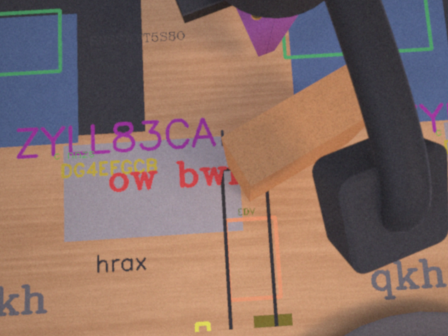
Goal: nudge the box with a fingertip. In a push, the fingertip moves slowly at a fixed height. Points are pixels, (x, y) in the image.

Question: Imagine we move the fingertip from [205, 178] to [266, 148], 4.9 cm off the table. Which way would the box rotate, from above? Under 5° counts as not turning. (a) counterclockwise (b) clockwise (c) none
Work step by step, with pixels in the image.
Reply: In the image, it goes mostly right.
The center of mass is at [294, 140]. Projected to the push's height, it's at [298, 132].
The push's line passes through the center of mass.
Pushing right, through the center of mass, slides it with almost no turn.
Answer: c
